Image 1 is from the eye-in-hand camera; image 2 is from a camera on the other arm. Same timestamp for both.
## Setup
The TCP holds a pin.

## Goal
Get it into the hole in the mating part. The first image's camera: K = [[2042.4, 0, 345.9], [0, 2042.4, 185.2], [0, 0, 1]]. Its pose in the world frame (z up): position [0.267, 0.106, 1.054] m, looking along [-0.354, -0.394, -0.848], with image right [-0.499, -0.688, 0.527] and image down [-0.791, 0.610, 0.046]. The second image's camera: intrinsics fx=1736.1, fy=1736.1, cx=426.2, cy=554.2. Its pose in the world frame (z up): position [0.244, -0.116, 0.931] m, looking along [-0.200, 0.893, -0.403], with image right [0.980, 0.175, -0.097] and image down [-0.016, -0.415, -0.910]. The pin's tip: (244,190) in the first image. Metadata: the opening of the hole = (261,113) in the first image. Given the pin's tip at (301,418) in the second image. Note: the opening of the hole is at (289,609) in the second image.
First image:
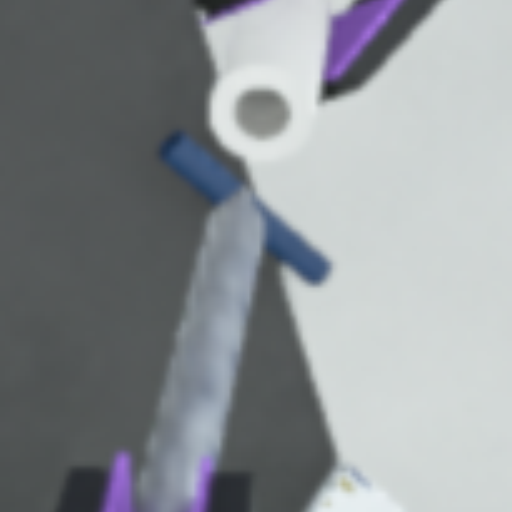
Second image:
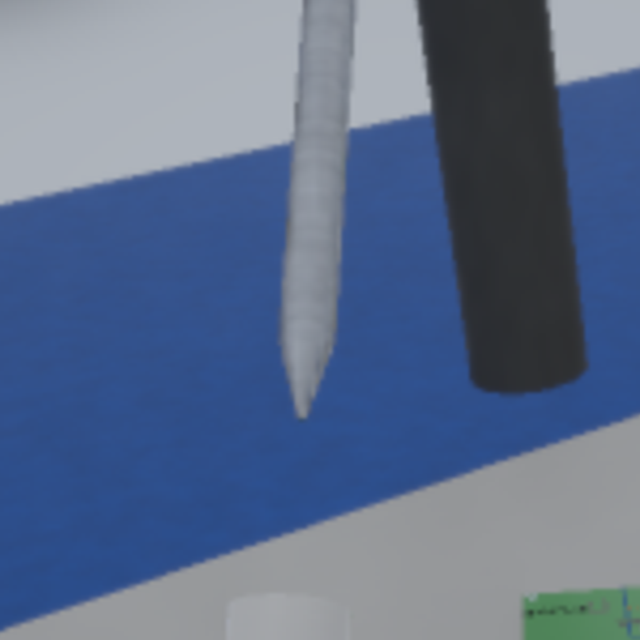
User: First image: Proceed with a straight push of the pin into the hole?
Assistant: Yes. It's lined up and straight, so guide it straight in.
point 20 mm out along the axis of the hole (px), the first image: (243,195)
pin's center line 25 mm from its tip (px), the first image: (215,315)
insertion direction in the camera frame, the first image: [0.05, -0.43, 0.90]
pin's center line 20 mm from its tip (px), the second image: (314,227)
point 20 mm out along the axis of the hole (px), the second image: (303,405)
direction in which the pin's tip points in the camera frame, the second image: [-0.04, 0.96, -0.29]
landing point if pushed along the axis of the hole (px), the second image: (289,610)
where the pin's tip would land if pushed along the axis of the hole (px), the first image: (261,114)
